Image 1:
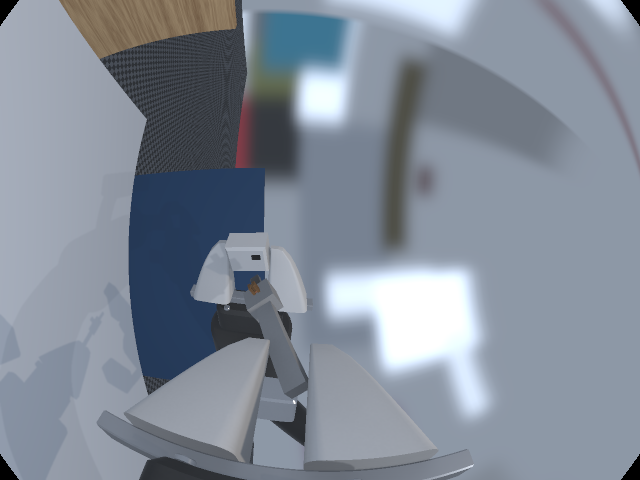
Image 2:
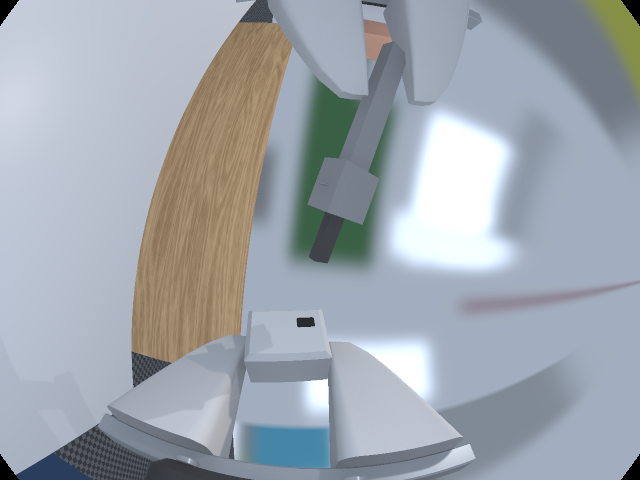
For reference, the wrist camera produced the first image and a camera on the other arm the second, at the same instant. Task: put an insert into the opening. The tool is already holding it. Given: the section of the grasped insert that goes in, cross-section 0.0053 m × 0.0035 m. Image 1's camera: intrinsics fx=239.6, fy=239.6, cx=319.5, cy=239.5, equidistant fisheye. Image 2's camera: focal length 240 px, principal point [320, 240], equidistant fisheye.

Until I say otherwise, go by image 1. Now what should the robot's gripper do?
Swing the insert's back end 13.4 deg to the left and 22.2 deg further from the camera, pivoting on its tip. Twist it 24.2 deg clockwise, as seen from its back end. Move the insert 0.19 cm to the left and 0.52 cm further from the camera. Then guide it straight in.

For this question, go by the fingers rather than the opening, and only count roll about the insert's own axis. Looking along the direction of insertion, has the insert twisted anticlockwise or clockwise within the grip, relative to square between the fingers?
anticlockwise
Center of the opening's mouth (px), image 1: [255, 257]
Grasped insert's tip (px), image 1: [255, 278]
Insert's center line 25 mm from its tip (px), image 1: [263, 304]
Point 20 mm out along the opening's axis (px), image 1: [251, 281]
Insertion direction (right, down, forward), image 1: [-0.06, -0.62, 0.78]
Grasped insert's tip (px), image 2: [318, 260]
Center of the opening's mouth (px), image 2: [305, 322]
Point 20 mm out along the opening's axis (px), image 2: [308, 275]
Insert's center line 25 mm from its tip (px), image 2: [348, 179]
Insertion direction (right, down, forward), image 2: [-0.07, 0.87, 0.49]
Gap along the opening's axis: 2.22 cm
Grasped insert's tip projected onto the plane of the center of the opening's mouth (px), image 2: [313, 312]
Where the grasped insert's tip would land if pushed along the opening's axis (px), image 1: [260, 252]

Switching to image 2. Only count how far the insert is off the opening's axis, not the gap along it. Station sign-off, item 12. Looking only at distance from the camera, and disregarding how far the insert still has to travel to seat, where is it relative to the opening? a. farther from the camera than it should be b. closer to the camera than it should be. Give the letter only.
a

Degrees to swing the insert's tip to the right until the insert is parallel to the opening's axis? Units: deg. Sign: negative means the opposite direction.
15.8

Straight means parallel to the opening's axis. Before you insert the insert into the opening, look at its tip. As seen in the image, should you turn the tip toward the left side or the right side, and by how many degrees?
The right side, 15.8 degrees
